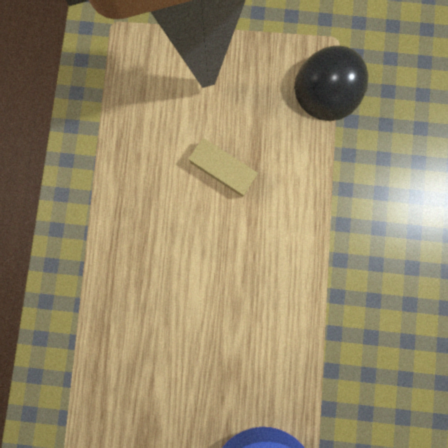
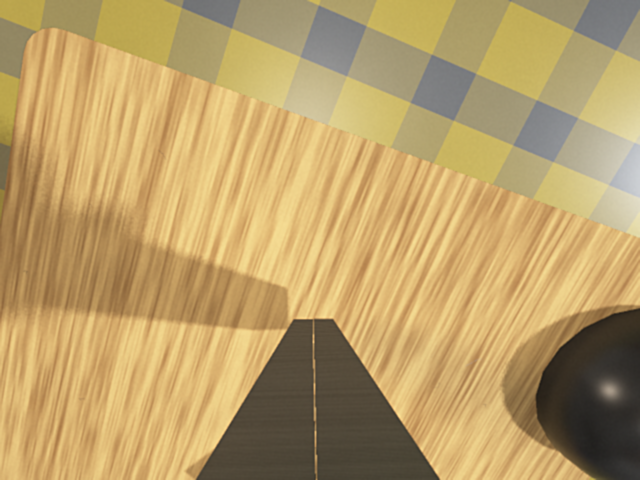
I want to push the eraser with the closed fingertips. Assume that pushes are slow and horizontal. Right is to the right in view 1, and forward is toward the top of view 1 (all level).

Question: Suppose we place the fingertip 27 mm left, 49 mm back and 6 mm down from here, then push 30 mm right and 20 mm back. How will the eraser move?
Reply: It slides along with almost no turn.
